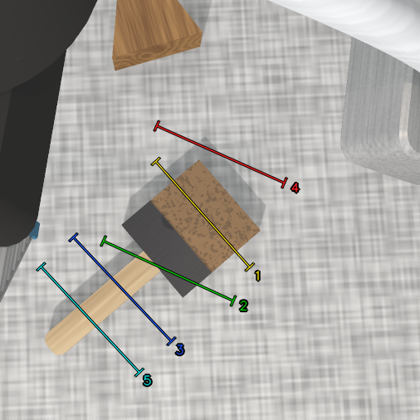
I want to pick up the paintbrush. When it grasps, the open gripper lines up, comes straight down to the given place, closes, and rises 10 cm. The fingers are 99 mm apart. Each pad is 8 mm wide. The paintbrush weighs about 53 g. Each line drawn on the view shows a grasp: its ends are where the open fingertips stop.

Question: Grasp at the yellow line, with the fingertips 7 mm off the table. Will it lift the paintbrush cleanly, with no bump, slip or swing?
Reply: Yes
